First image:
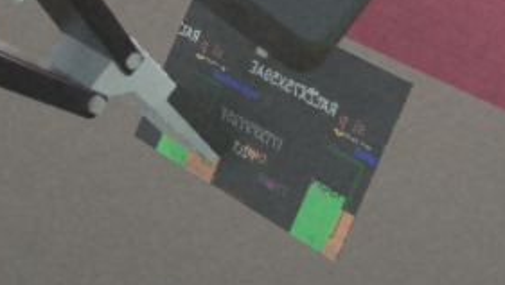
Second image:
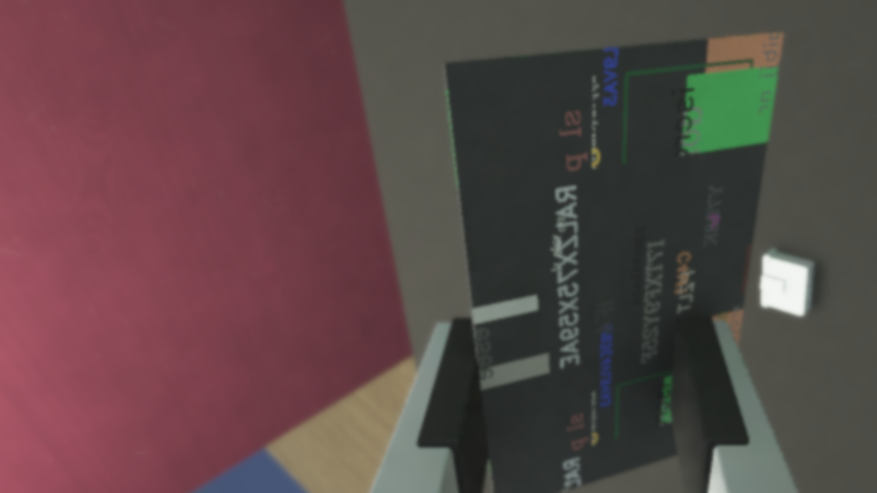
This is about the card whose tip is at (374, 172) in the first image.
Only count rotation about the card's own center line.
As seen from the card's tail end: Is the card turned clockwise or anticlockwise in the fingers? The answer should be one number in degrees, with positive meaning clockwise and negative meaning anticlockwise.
23
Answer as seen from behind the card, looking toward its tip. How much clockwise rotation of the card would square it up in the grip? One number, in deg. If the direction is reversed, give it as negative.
-23
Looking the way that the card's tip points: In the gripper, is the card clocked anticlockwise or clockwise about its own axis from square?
clockwise
